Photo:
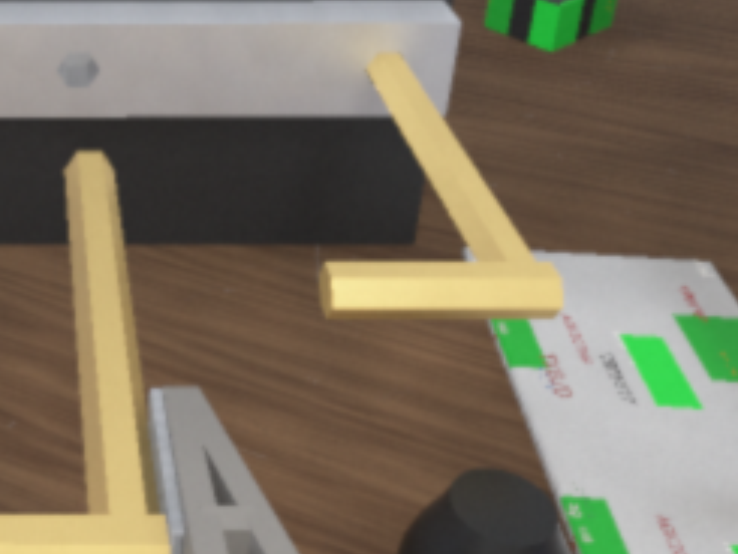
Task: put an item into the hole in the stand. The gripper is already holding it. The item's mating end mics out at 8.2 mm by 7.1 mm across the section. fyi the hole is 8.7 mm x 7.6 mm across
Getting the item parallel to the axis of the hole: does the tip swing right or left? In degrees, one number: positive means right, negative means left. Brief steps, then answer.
Tip at [89, 168]
50 mm back along its center line: [108, 362]
If it were straight, that would be at [109, 362]
The difference has a component of 0.9 px left
At about 7.47 px/mm, that's 0.9 / 7.47 = 0.1 mm
Its back end leans asin(0.1 / 50) = 0° that way
Answer: 0
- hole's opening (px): [78, 70]
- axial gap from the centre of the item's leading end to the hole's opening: 38.7 mm
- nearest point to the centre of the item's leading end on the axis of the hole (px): [89, 171]
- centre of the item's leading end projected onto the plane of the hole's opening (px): [78, 67]
